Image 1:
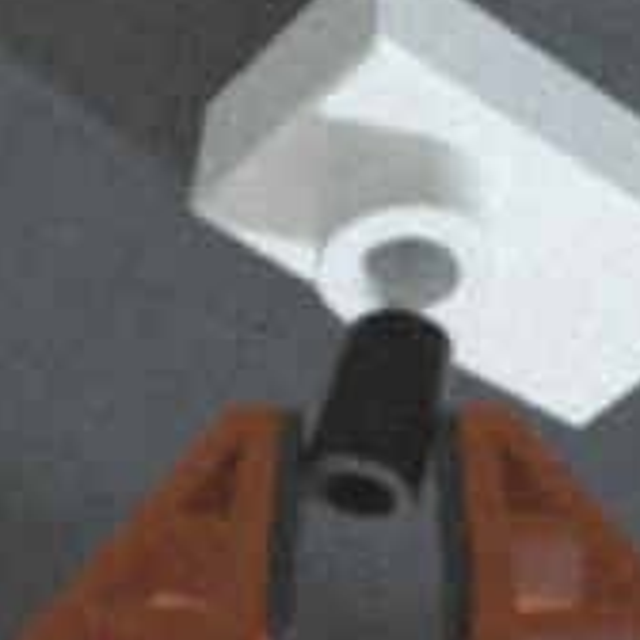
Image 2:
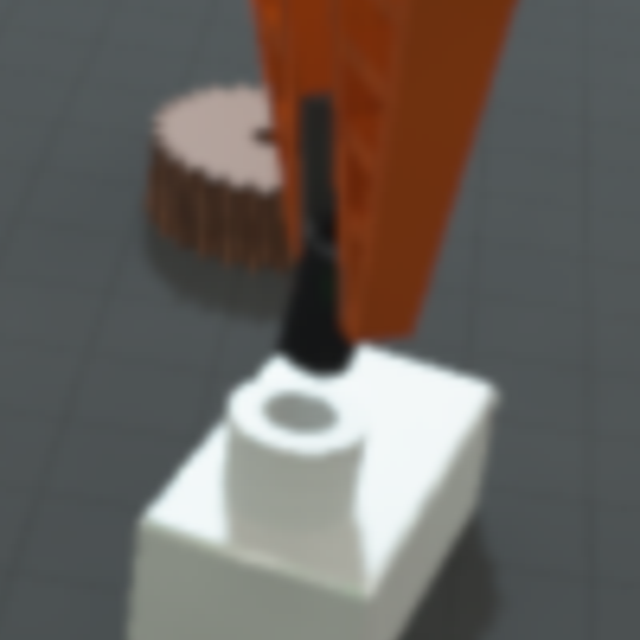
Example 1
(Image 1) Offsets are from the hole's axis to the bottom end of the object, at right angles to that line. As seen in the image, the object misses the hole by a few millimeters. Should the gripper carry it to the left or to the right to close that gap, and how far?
To the right, 1 mm

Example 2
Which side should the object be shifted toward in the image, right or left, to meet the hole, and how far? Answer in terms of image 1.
Right, 1 mm

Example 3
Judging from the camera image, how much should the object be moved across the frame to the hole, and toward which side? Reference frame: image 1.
1 mm toward the right

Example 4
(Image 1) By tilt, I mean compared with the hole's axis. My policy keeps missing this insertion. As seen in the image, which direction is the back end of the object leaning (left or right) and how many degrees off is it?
Left, 12 degrees
